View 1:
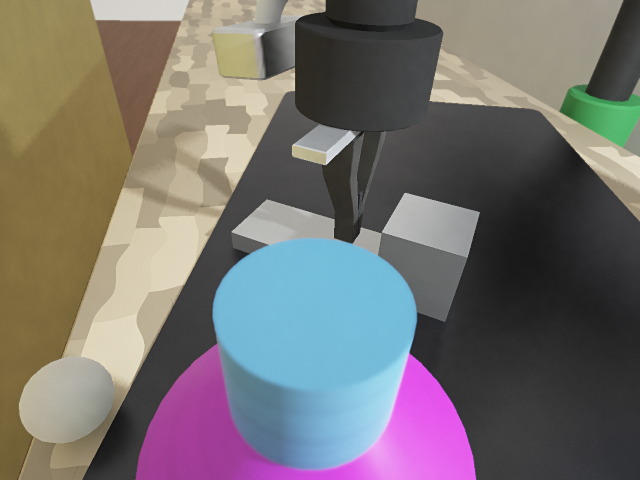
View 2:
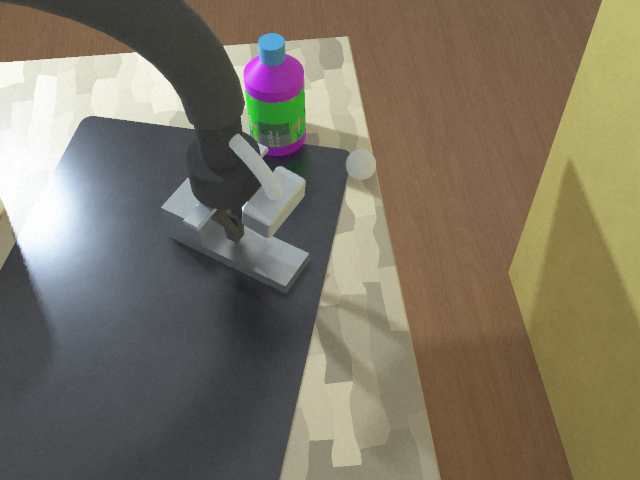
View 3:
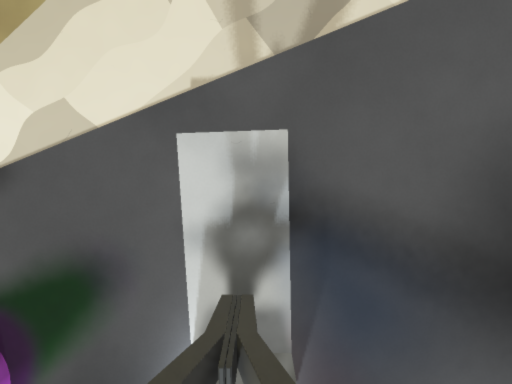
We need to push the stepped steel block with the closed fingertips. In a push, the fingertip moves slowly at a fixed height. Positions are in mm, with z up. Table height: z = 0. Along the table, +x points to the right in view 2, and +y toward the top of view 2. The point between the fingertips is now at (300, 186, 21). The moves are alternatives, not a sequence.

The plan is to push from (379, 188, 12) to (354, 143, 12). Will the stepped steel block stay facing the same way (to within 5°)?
No

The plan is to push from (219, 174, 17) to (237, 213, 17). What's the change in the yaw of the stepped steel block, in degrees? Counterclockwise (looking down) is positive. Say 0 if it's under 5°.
-20

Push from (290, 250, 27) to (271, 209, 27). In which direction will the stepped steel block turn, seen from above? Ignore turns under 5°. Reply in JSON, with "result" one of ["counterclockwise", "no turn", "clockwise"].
{"result": "counterclockwise"}

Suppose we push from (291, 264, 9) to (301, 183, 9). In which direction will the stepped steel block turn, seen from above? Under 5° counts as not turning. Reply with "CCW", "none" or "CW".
CW

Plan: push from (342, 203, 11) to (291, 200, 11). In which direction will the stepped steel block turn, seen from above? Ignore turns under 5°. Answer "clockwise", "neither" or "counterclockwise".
clockwise

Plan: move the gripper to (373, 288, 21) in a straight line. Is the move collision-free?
Yes

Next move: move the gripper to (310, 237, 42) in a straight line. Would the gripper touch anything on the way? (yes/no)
no

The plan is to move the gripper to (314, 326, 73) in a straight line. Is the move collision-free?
No.
